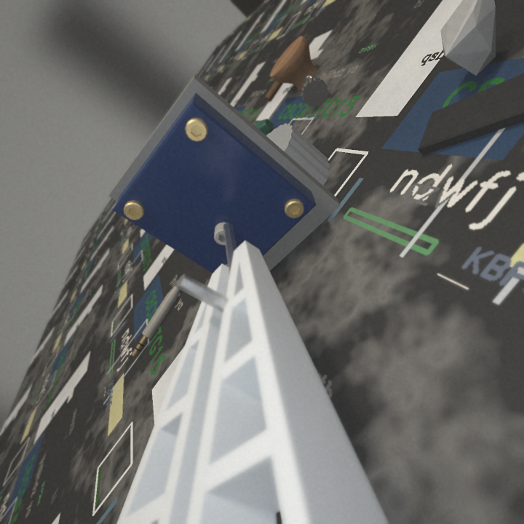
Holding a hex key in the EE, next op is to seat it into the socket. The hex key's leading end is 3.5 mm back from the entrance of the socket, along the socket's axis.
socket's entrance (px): x=223, y=237
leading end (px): x=227, y=226
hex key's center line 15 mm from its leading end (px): x=231, y=248
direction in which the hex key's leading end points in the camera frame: [-0.13, -0.51, 0.85]
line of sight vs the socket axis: 32°
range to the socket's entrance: 13.6 cm
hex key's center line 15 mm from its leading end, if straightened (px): x=227, y=252
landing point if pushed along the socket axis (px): x=228, y=221
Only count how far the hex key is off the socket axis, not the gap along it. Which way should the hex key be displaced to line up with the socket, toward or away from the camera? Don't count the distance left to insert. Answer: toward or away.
away
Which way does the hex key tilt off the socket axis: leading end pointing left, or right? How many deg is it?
left, 4°
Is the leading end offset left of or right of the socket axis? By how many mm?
right, 1.3 mm
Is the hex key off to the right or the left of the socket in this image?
The right
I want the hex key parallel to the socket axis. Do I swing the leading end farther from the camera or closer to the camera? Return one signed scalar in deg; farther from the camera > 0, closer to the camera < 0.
-5
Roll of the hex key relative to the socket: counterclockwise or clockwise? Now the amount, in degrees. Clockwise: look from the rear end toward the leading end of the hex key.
Unclear from this view: somewhere between 23° clockwise and 6° counterclockwise. I'd look again from closer, or from another side.
